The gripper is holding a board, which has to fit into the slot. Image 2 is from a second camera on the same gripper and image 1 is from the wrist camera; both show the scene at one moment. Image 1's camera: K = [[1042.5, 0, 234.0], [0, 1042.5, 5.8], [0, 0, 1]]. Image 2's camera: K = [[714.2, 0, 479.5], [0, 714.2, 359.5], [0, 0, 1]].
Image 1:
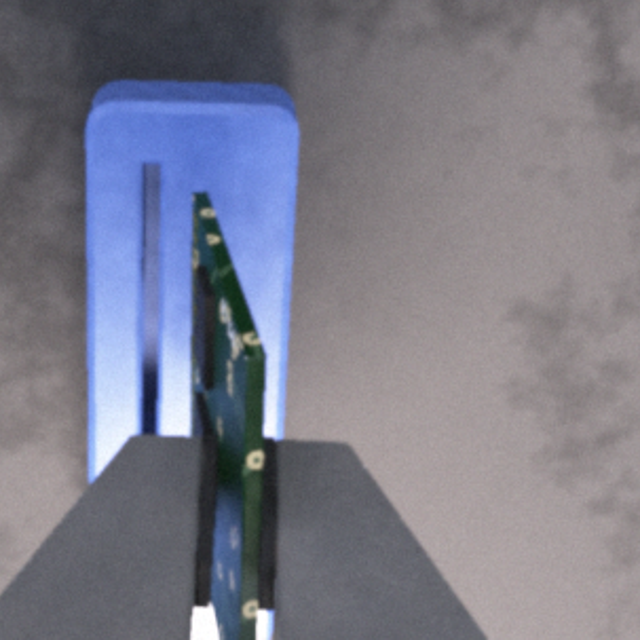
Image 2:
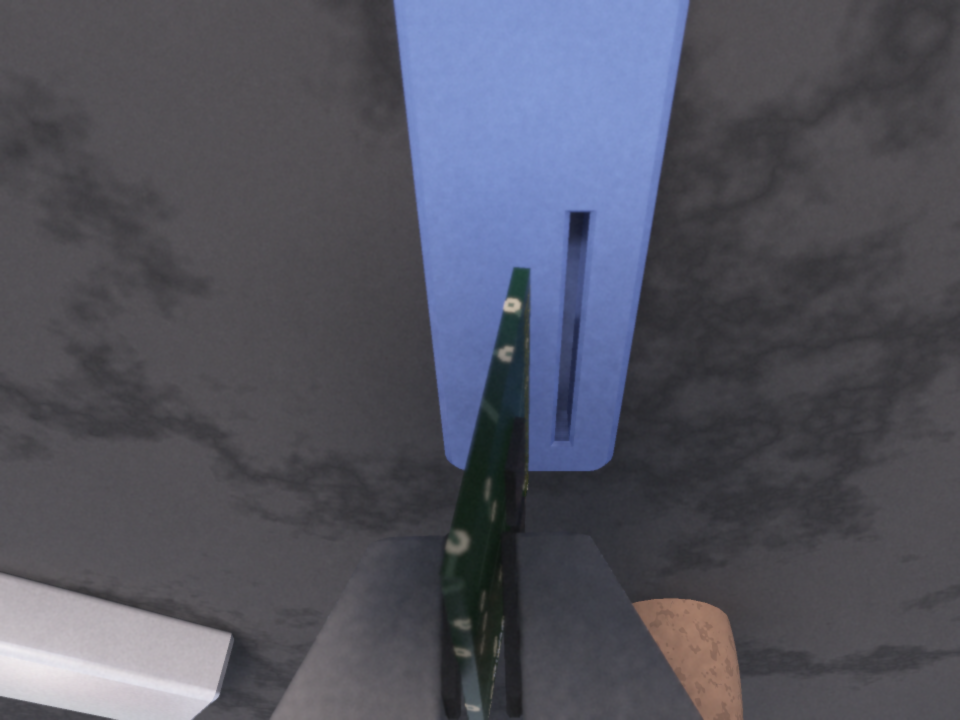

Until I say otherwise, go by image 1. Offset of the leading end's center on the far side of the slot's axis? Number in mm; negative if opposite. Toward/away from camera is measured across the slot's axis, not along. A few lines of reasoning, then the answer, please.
Image 1: leading end at [197, 345], slot at [150, 311]
Image 2: leading end at [522, 391], slot at [569, 347]
Let g be the gap along the axis, d the offset away from image 1's camera, and s the offset to the right in image 1
s ≈ 5.6 mm
In image 1 it looks 3.0 mm out along the axis: 0.55 g + 0.84 d - 0.03 s = 3.0
In image 2 it looks 4.4 mm out along the axis: 0.71 g - 0.7 d - 0.12 s = 4.4
Solving: g = 6.6 mm, d = -0.6 mm
=> -0.6

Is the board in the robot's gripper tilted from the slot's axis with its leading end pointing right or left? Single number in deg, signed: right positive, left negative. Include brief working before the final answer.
Leading end at [197, 345]
30 mm back along its center line: [249, 548]
If it were straight, that would be at [189, 564]
The difference has a component of 58.1 px right
At about 12.17 px/mm, that's 58.1 / 12.17 = 4.8 mm
Its tail end leans asin(4.8 / 30) = 9° that way, so its leading end points left
=> -9

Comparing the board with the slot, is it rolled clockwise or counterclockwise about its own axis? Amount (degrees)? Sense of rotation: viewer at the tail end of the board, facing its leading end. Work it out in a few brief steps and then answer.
Across its leading end, its midline runs from [190, 345] to [204, 344]
Matched to the slot, that would run from [190, 345] to [204, 344]
So it's rolled about 0°
=> 0°

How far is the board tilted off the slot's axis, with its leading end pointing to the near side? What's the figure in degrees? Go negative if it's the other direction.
-3
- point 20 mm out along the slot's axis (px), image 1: [136, 428]
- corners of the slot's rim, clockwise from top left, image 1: [142, 165], [160, 165], [157, 445], [140, 444]
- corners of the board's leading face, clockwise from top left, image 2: [513, 265], [531, 266], [528, 480], [516, 479]
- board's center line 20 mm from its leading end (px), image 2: [490, 556]
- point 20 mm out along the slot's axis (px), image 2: [581, 492]
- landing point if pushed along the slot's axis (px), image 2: [521, 349]
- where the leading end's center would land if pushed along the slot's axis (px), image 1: [198, 310]
